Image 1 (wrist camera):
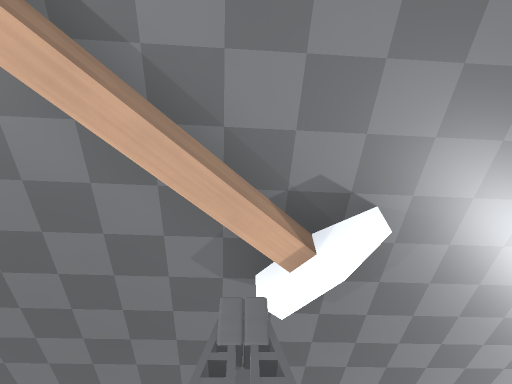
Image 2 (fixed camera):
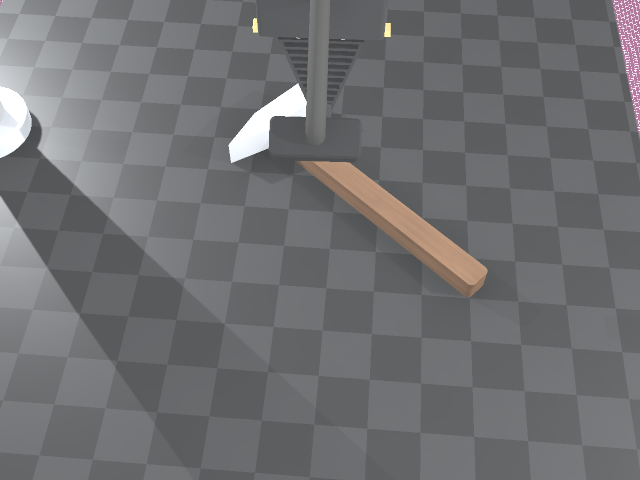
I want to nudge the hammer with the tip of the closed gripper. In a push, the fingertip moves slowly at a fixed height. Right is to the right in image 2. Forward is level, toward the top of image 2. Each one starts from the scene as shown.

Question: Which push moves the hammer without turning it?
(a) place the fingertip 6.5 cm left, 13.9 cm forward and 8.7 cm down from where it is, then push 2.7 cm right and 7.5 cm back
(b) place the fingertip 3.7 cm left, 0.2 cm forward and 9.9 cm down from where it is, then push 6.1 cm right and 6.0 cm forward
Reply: (a)

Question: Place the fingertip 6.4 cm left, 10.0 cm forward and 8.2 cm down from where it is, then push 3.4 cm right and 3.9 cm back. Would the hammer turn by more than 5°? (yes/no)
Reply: no

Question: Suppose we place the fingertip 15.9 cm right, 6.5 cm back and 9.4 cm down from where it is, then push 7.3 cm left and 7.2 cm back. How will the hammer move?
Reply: It slides, and turns clockwise by about 20° (seen from above).

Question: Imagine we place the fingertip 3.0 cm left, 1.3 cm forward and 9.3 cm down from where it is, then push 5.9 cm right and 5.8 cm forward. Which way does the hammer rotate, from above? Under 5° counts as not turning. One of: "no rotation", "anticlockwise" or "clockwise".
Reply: anticlockwise

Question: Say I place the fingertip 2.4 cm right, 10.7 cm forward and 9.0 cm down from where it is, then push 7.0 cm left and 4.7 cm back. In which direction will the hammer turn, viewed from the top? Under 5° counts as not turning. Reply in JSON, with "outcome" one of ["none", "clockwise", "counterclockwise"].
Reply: {"outcome": "counterclockwise"}

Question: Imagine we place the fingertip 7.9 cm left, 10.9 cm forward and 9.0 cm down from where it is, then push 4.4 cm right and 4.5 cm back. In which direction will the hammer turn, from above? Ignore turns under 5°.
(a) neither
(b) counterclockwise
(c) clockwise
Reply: a

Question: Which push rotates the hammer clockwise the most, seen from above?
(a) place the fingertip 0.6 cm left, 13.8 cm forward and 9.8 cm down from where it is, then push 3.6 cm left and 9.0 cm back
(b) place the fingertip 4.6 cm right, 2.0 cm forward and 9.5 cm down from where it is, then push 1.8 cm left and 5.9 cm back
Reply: (b)

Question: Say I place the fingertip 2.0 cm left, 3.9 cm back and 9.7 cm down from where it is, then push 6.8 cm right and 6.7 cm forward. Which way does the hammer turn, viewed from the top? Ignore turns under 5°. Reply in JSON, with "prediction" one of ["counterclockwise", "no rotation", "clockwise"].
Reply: {"prediction": "counterclockwise"}

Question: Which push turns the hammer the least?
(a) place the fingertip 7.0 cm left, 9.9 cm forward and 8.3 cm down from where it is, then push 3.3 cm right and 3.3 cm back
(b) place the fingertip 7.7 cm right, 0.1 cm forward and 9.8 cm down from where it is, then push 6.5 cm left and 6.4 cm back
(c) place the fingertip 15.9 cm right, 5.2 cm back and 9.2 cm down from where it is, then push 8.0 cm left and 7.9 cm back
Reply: (a)

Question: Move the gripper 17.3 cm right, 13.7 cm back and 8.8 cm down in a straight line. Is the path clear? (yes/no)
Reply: yes
